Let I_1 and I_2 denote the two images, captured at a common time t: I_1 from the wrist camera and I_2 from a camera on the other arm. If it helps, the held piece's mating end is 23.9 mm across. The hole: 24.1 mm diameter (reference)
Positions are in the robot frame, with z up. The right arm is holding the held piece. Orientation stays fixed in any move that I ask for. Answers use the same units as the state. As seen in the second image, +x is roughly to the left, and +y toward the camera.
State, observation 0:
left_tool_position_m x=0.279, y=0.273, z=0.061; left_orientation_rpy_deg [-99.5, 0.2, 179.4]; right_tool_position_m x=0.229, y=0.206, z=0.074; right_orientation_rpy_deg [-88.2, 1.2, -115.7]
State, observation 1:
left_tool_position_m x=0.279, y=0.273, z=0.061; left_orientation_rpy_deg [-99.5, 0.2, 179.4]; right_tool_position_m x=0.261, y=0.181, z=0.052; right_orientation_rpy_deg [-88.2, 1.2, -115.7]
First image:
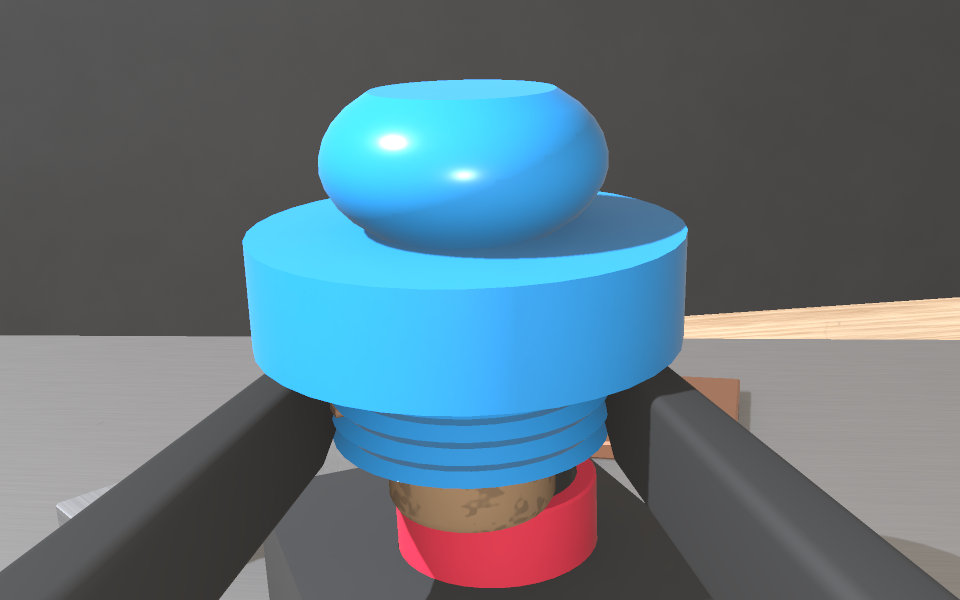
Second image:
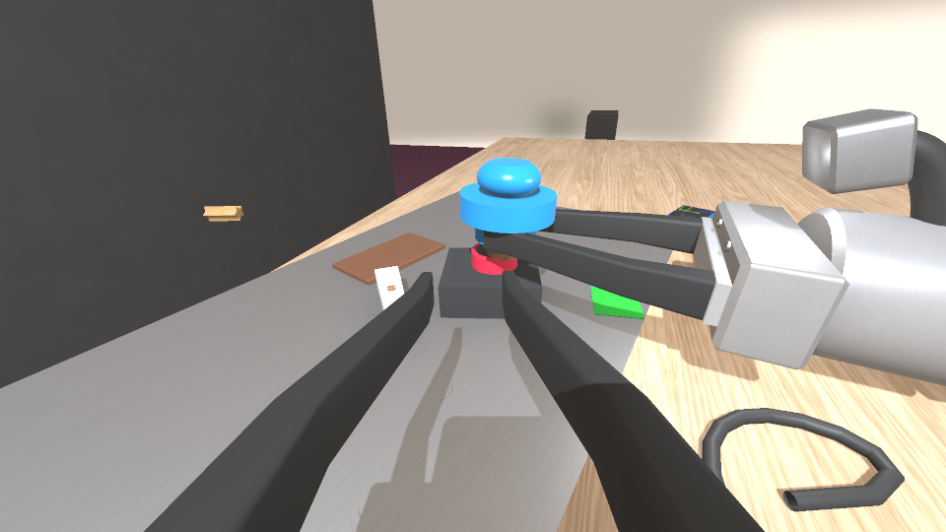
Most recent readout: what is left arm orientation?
[-99.5, 0.2, 179.4]
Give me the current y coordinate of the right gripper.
0.181 m
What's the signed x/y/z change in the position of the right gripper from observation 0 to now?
x=0.032, y=-0.025, z=-0.022
